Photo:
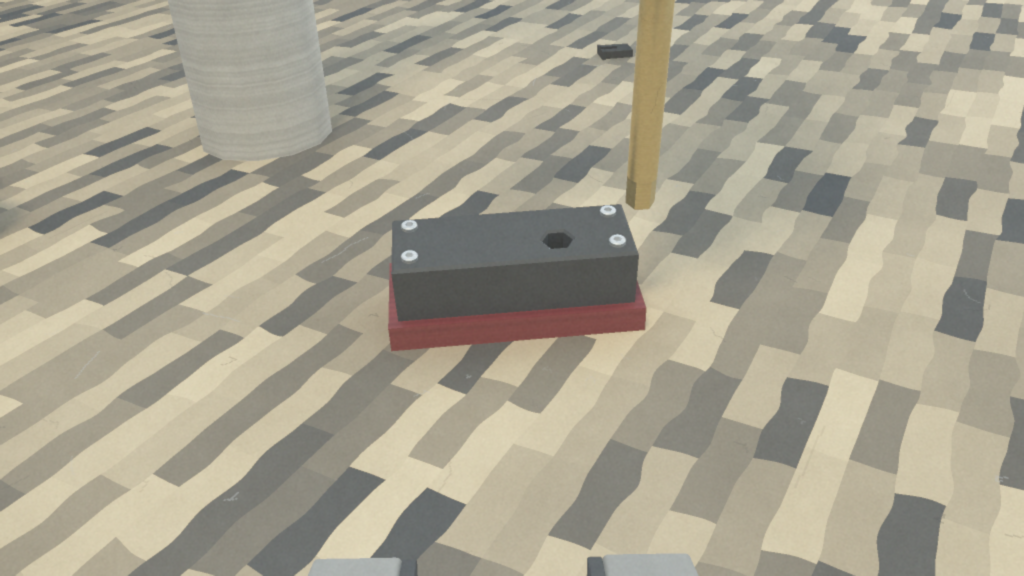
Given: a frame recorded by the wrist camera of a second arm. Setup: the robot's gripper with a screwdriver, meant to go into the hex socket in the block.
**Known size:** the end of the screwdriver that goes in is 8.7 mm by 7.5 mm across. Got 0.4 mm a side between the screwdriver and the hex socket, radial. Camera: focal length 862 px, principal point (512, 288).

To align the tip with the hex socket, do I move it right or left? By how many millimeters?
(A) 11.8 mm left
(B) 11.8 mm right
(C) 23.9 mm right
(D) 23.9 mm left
D
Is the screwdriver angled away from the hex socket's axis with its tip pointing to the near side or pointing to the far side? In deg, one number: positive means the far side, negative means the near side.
2
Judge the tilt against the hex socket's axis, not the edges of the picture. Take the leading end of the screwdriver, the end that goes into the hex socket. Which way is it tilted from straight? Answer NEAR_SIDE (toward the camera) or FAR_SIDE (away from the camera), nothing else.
FAR_SIDE
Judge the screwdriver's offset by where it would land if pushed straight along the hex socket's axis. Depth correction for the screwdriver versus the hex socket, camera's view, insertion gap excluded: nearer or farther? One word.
nearer
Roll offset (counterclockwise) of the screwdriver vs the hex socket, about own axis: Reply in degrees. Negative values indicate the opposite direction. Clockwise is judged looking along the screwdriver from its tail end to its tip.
-3
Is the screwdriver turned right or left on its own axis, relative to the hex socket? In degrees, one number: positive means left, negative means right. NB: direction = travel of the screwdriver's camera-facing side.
3
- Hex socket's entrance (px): (557, 238)
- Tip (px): (639, 203)
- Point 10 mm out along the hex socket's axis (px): (557, 211)
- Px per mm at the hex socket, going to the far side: 2.0
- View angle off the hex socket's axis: 54°
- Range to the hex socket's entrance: 26.1 cm
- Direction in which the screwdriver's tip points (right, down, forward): [0.03, 0.75, 0.66]
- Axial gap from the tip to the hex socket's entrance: 11.0 mm
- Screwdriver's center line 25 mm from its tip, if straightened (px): (646, 127)
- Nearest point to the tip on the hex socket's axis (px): (557, 208)
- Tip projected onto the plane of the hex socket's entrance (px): (637, 233)
